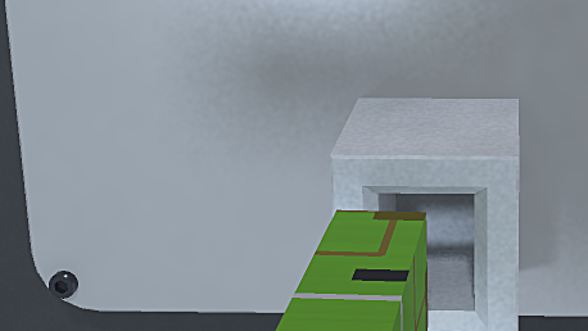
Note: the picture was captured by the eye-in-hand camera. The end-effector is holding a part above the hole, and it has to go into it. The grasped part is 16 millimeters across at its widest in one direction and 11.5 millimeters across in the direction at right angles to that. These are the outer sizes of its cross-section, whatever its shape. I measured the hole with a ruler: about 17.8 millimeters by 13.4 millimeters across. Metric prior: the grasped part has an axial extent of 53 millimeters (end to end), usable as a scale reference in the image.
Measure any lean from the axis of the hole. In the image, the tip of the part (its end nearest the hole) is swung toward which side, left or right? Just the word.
right

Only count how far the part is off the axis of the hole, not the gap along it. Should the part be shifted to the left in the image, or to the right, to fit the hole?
It should be shifted to the right.

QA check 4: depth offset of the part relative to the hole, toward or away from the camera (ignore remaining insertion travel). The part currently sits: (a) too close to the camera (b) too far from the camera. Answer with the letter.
a

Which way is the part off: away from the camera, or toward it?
toward
